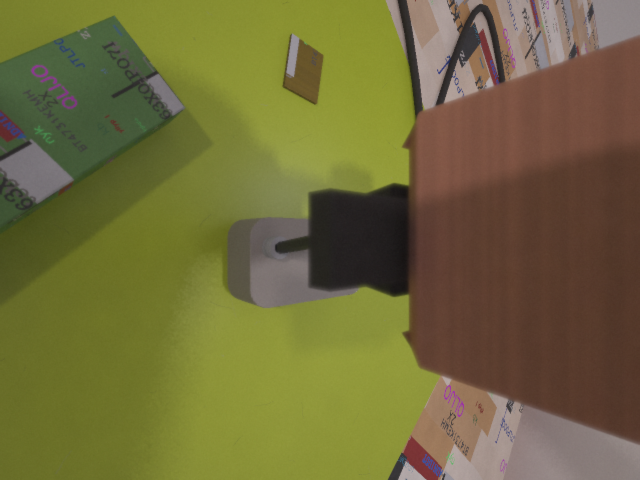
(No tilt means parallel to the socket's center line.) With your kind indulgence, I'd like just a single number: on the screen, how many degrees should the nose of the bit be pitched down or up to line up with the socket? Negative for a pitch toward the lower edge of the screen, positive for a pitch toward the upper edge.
+7.1°

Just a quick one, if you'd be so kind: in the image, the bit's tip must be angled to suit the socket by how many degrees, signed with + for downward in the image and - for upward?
-7.1°
